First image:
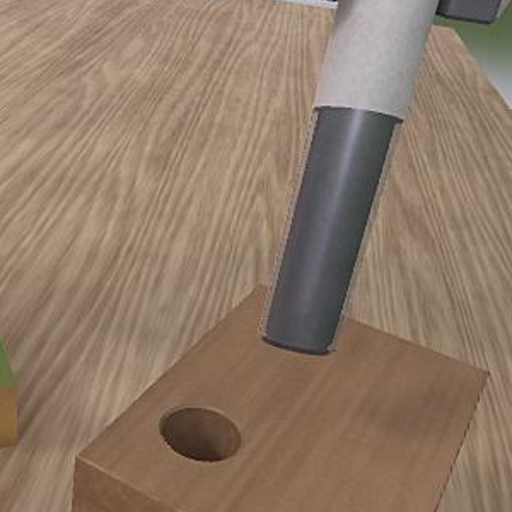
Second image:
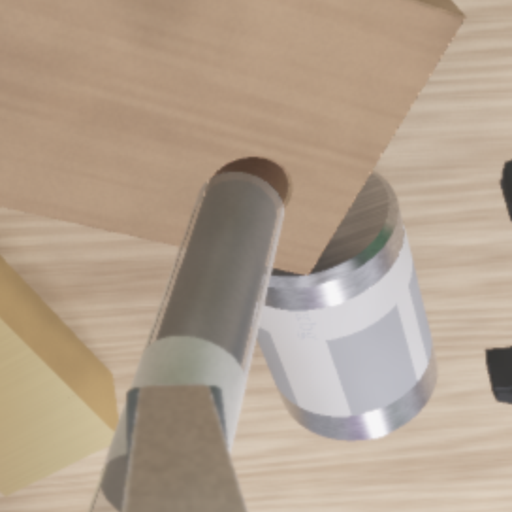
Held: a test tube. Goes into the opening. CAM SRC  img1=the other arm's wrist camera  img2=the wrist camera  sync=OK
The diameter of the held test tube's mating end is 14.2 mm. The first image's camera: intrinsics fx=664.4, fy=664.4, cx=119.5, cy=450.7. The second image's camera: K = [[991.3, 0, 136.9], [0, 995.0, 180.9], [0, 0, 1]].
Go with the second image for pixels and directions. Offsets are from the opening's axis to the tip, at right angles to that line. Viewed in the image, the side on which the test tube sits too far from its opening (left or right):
Left
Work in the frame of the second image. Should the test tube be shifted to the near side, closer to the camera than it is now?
No
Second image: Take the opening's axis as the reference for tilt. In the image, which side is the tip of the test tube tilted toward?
Right
